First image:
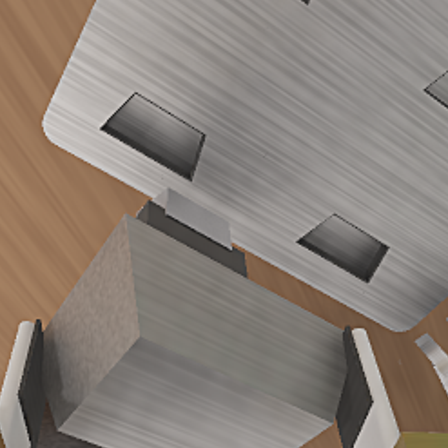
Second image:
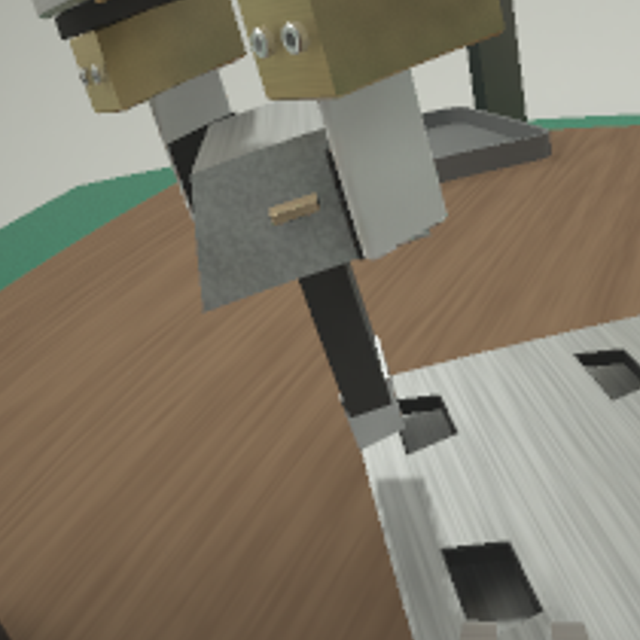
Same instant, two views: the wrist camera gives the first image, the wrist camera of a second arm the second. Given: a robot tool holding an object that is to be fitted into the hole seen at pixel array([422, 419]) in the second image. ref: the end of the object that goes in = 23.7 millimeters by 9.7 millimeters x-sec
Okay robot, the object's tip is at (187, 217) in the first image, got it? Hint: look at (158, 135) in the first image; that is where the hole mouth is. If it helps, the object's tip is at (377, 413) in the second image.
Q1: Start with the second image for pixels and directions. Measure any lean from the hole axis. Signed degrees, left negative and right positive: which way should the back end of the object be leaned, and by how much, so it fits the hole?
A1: +5°

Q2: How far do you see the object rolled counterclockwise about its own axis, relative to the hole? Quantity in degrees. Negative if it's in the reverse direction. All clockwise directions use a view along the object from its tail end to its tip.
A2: -2

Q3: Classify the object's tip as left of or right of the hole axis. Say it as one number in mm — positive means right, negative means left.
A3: -9.3

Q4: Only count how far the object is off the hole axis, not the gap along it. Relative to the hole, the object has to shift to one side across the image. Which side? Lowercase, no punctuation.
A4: right

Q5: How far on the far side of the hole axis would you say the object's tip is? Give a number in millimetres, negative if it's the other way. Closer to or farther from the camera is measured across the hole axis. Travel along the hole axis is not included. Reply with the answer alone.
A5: -15.1

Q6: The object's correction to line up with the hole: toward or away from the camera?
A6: Away

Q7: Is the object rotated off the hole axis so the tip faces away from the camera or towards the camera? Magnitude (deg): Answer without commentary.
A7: 4° away

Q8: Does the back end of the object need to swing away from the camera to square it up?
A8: Yes
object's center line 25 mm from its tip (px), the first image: (189, 282)
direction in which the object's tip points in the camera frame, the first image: [0.02, -0.71, 0.70]
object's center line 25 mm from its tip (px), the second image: (339, 307)
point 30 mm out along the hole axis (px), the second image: (397, 298)
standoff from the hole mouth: 12.3 mm
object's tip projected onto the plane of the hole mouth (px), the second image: (389, 463)
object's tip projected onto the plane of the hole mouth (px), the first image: (186, 196)

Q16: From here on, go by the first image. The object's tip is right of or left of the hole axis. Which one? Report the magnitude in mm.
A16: 7.4 mm right
